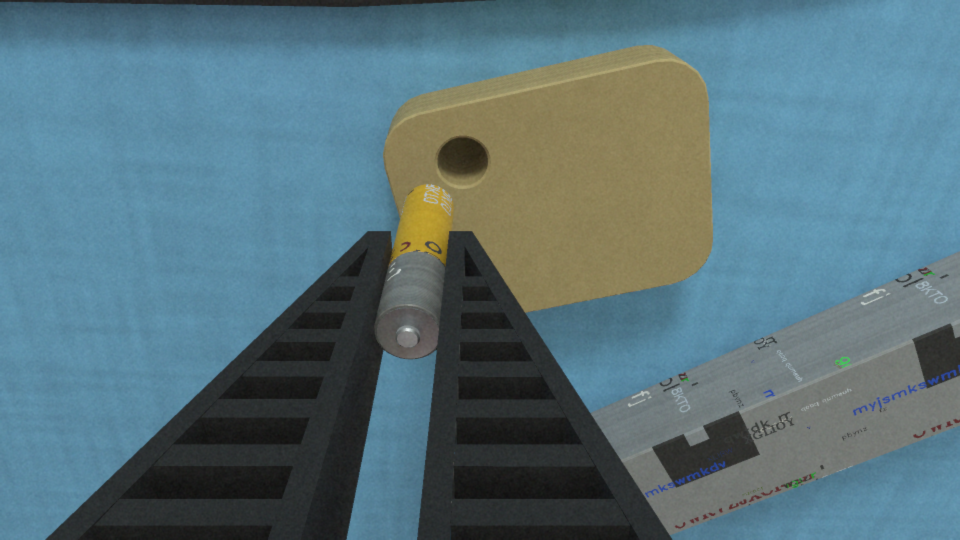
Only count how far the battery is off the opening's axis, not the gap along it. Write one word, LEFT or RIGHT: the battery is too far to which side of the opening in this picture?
LEFT
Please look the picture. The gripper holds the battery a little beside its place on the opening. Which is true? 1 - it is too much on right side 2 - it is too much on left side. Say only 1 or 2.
2
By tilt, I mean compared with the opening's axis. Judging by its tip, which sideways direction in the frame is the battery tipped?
Right
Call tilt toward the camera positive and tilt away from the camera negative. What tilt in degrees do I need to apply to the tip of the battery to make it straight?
-2°
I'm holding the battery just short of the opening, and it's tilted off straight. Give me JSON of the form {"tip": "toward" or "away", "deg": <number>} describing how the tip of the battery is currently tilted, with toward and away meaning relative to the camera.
{"tip": "toward", "deg": 2}
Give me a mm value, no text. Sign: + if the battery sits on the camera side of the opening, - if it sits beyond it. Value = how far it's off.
-5.8
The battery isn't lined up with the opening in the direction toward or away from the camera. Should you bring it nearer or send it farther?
Nearer
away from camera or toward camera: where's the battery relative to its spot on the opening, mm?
away from camera, 5.8 mm
